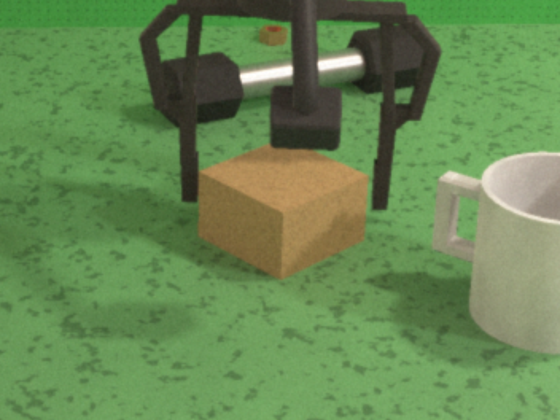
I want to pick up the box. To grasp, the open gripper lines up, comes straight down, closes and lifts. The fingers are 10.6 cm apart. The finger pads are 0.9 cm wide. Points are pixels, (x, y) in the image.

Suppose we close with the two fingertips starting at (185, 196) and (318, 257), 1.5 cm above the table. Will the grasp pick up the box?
Yes
